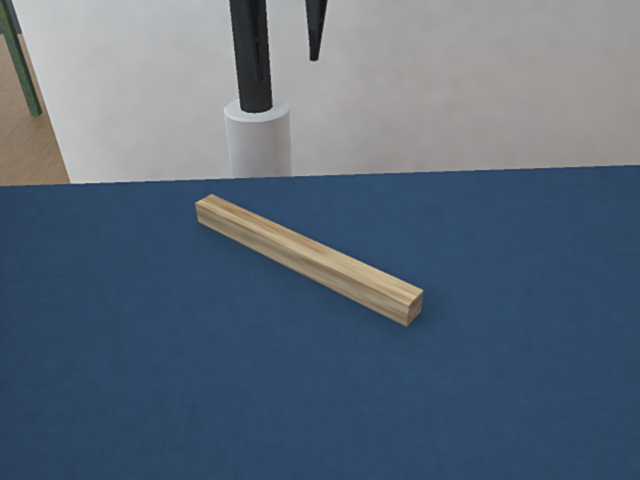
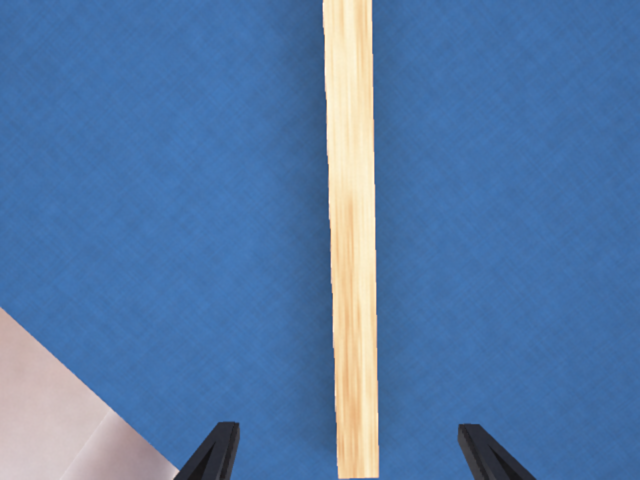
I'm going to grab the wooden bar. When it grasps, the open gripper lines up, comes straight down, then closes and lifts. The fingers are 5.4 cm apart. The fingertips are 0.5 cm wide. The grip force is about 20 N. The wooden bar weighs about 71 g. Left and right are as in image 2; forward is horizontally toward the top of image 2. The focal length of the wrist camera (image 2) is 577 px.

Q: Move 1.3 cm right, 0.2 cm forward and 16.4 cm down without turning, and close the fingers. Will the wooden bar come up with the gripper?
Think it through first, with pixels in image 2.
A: Open fingertips: (305, 263) and (407, 264)
Their height above the table: 0.6 cm
Way in: clear.
The fingers overlap it by 1.6 cm from their tips.
Width at the pads: 2.1 cm
Once gripped, the pads press on it head-on.
Weight: about 71 g
Center of mass: (352, 252), 0.7 cm horizontally from the middle of where it's gripped
The pads can hold that.
Answer: Yes
